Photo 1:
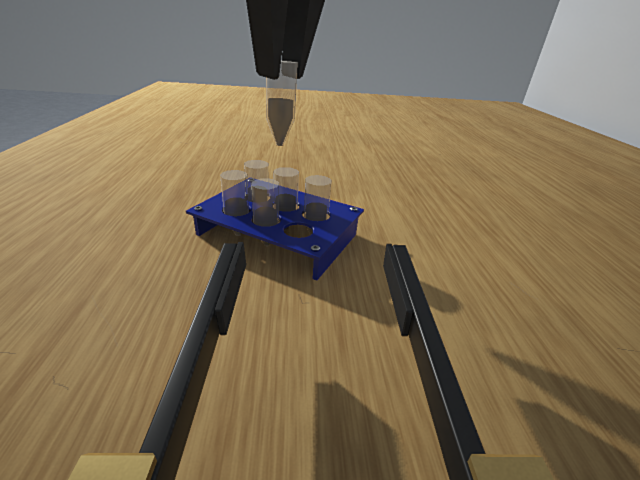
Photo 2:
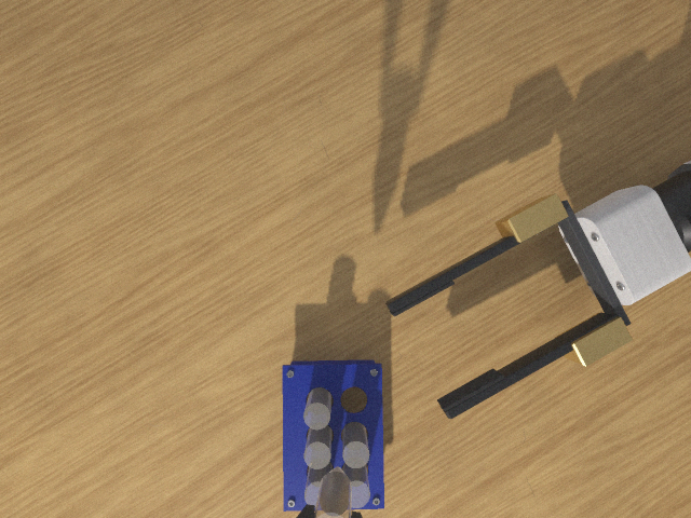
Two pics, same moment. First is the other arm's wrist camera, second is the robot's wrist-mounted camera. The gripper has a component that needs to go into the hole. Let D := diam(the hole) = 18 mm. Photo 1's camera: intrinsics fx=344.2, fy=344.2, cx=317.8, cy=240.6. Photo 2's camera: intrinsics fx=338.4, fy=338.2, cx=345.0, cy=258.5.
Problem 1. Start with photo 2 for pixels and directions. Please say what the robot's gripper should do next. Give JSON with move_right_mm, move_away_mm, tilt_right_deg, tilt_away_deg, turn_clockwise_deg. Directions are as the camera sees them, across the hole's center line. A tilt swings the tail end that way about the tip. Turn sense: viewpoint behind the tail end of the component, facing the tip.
{"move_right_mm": 11.1, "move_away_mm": -19.9, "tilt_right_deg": 3, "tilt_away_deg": -1, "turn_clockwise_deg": 0}
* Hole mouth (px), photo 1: (298, 229)
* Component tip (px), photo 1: (279, 145)
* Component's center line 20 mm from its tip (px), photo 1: (280, 108)
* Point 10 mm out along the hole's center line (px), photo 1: (298, 214)
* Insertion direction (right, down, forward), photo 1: [-0.06, 0.84, 0.54]
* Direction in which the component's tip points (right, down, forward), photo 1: [-0.08, 0.87, 0.49]
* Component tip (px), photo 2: (337, 470)
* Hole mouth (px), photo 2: (354, 400)
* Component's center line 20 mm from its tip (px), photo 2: (334, 495)
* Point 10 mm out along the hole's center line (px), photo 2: (354, 406)
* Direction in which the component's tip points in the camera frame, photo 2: [0.05, 0.03, 1.00]
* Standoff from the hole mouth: 44 mm
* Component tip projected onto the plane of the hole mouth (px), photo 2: (338, 431)
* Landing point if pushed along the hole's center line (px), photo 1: (279, 213)
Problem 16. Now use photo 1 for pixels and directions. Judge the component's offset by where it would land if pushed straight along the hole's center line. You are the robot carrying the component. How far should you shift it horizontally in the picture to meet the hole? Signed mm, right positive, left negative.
+12 mm
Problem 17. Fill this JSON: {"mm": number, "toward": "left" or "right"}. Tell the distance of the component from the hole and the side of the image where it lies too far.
{"mm": 12, "toward": "left"}
